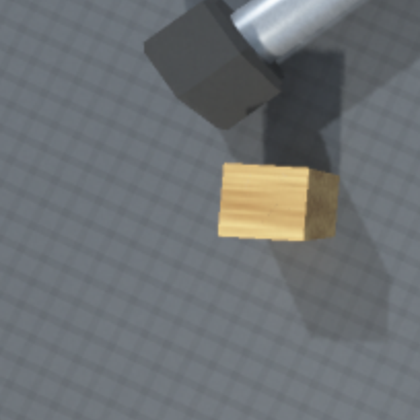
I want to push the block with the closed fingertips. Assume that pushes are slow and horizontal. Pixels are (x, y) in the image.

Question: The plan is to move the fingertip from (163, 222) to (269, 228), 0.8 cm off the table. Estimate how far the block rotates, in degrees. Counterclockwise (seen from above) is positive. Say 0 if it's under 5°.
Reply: 14
